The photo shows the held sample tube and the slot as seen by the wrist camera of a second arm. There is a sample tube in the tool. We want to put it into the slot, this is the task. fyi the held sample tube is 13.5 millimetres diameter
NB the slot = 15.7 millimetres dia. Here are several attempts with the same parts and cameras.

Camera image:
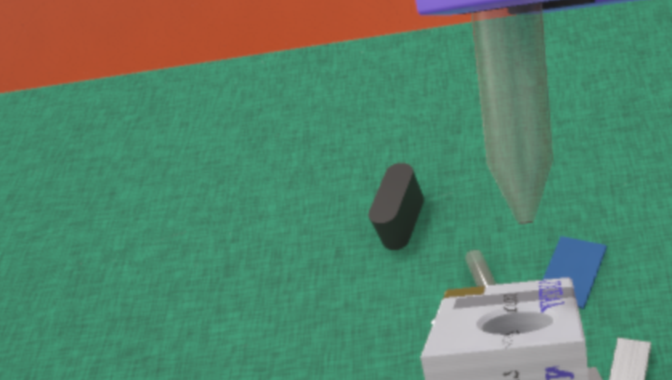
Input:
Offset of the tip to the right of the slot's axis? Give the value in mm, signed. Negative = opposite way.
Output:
4
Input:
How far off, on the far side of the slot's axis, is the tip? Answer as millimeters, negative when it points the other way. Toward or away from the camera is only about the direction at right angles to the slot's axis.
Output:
3
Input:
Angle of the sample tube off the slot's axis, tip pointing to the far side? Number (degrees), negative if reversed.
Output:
-5.3
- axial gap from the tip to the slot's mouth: 20 mm

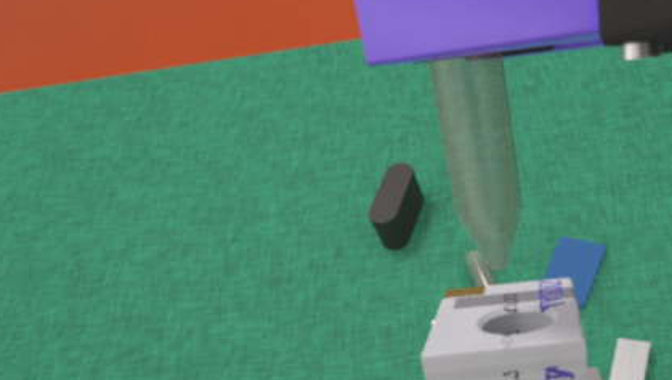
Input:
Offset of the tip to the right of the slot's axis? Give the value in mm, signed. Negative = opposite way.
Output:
-2
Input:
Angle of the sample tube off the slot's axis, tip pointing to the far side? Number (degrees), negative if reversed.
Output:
0.7
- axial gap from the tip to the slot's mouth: 12 mm
